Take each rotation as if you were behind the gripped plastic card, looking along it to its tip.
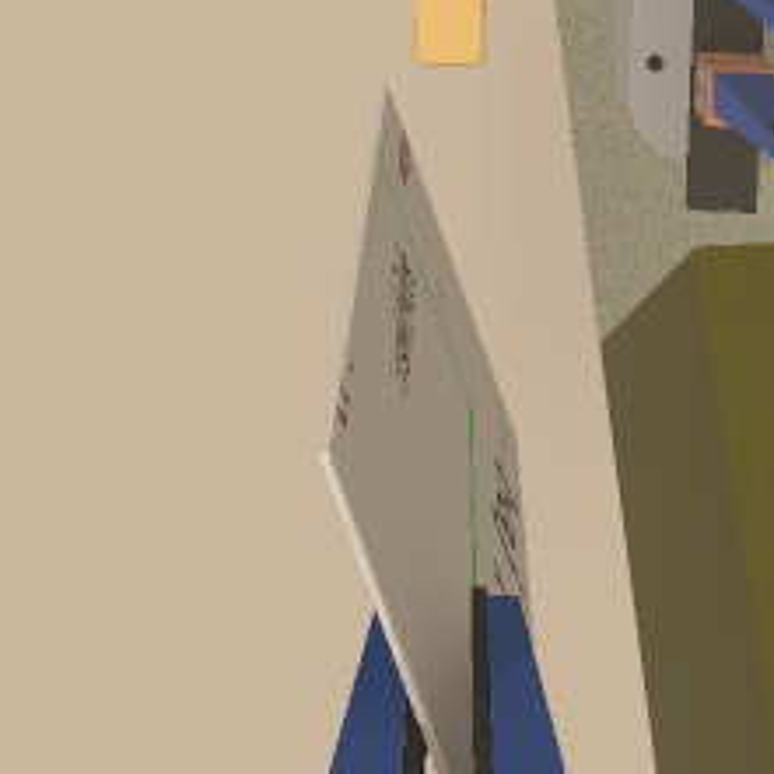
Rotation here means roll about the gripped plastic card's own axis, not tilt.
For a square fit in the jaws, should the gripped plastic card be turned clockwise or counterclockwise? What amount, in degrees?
19.1 degrees clockwise
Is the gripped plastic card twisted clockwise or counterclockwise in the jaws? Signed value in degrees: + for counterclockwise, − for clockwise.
19.1
